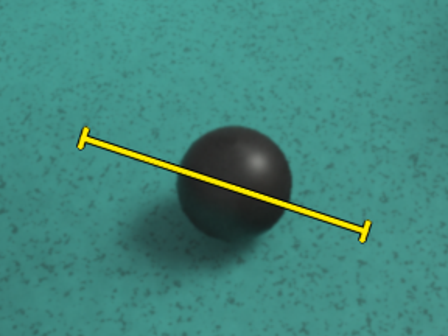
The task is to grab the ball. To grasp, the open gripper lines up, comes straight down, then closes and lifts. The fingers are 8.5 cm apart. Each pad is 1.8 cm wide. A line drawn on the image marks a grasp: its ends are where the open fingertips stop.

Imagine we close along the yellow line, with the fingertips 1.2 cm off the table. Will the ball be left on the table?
No
